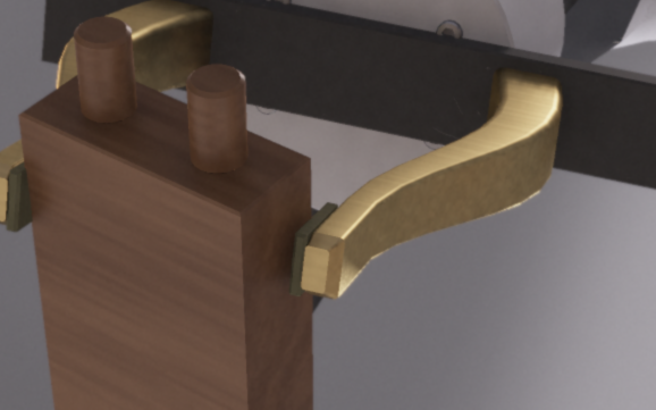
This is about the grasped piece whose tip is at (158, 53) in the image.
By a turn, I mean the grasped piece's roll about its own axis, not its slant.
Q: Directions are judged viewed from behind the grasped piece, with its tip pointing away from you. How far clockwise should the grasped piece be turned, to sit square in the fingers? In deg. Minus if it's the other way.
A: 16
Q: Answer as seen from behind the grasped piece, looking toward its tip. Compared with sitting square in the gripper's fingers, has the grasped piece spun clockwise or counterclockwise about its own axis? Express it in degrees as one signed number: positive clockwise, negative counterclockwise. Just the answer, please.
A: -16
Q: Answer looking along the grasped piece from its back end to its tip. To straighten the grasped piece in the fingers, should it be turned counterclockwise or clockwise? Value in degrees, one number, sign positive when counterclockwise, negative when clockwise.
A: -16
